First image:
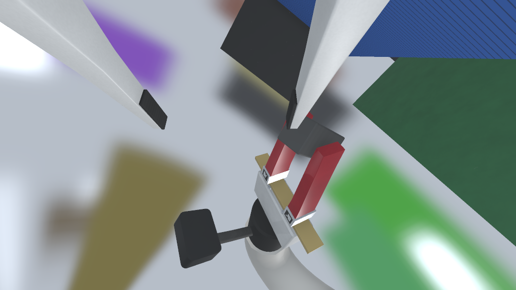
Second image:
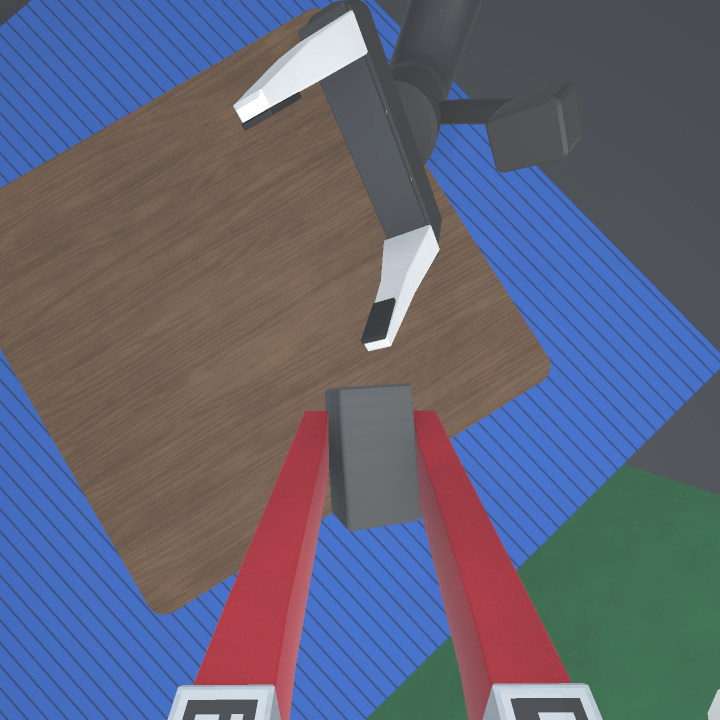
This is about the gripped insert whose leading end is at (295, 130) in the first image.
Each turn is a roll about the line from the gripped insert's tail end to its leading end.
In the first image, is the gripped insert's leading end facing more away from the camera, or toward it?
Toward
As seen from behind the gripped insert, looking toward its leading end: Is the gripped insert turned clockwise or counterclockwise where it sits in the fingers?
Clockwise
